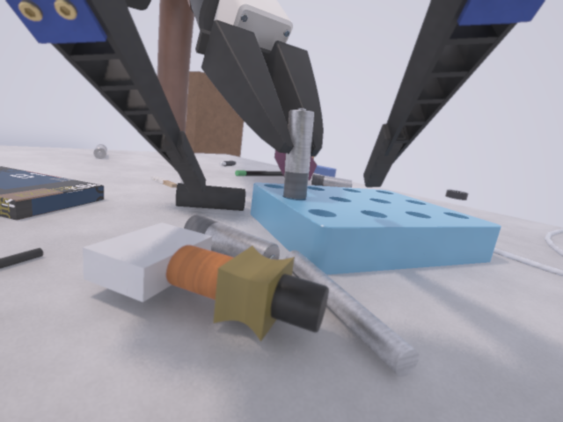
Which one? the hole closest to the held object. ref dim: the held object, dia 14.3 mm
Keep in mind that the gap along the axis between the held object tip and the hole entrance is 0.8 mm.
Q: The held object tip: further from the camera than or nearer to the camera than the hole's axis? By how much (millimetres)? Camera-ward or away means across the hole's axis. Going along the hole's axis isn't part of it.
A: Can't tell exactly from this view: probably between 8 mm nearer and 6 mm further. I'd look again from closer, or from another side.
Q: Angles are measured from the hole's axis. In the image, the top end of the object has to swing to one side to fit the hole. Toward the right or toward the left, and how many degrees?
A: Toward the right, 3°
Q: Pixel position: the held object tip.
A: [294, 196]
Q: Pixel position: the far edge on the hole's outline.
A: [294, 195]
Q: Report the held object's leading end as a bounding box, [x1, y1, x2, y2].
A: [283, 194, 306, 199]
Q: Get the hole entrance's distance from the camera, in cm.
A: 18.8 cm
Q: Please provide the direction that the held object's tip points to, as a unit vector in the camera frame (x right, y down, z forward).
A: [-0.07, 0.97, 0.21]
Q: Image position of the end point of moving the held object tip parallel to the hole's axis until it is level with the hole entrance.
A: [294, 198]
